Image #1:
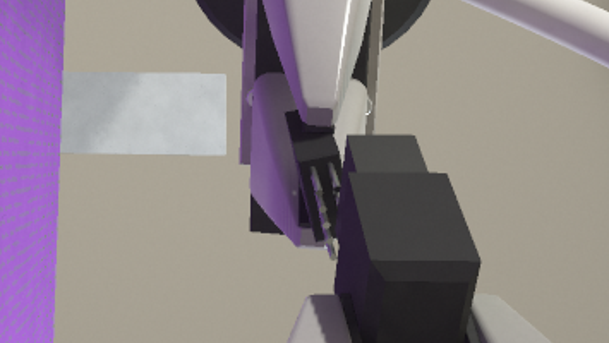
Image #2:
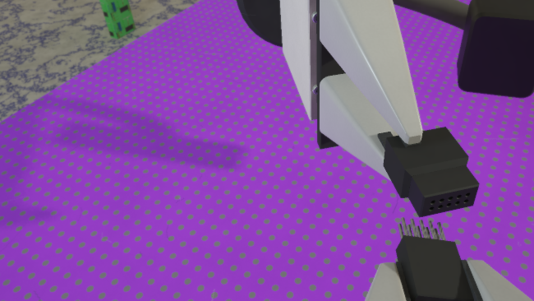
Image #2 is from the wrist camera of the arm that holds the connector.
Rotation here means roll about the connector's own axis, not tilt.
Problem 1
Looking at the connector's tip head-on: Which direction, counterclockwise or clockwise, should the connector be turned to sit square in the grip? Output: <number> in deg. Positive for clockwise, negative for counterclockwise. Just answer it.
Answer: 13.7
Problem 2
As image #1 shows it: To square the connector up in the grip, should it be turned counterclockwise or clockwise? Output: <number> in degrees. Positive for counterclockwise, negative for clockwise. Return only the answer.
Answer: -13.7
